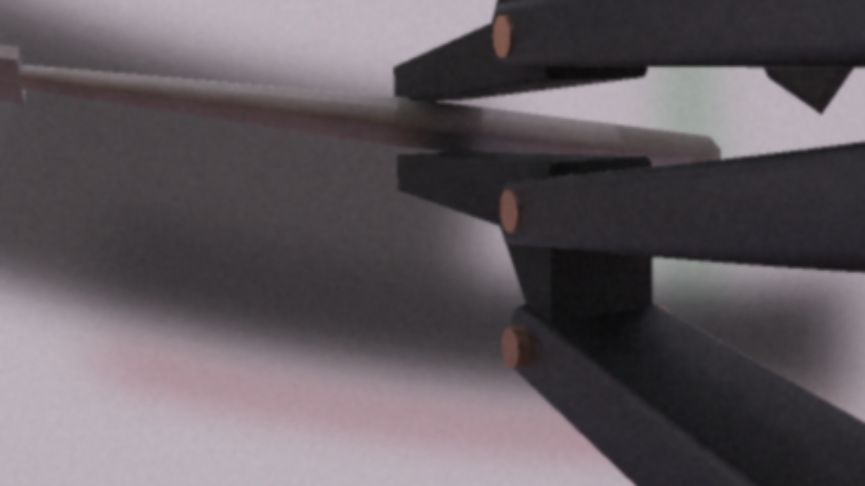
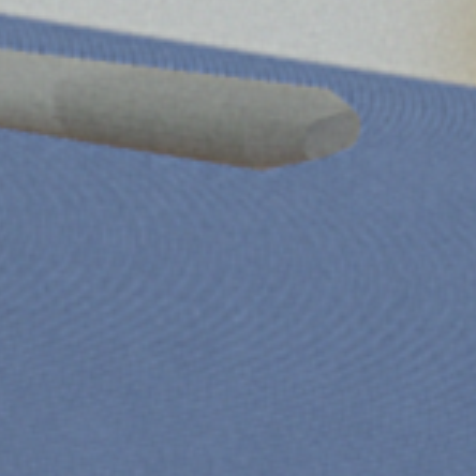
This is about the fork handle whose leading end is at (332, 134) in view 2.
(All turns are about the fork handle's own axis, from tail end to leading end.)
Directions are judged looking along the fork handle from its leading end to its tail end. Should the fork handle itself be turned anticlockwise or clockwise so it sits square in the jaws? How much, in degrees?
18 deg anticlockwise
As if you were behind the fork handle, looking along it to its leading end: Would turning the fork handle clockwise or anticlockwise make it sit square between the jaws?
clockwise
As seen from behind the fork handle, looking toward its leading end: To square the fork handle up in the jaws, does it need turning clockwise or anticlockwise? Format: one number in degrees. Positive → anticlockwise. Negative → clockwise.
-18
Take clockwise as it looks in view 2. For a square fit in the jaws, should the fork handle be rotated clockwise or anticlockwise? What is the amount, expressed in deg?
18 deg anticlockwise
